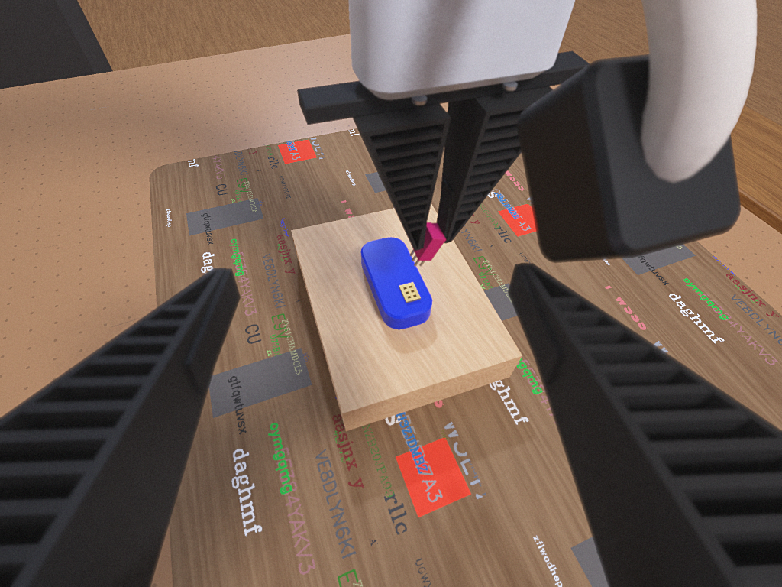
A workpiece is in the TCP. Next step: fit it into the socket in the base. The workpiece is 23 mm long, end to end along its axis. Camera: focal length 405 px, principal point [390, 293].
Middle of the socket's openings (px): [409, 291]
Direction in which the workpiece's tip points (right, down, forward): [-0.39, 0.59, 0.71]
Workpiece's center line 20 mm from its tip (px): [432, 235]
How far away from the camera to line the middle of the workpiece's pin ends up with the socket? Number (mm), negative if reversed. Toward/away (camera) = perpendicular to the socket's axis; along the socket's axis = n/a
-1
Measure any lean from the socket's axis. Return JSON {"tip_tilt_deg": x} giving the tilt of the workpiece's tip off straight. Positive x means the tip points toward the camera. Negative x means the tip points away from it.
{"tip_tilt_deg": 5}
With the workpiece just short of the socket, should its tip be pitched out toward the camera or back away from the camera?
Back away from the camera
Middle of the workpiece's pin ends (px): [415, 260]
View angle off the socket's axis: 37 degrees
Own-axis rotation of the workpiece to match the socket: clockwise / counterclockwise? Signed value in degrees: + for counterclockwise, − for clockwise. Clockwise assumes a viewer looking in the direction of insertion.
0
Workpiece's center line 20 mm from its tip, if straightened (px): [418, 234]
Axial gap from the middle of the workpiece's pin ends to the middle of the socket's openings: 27 mm
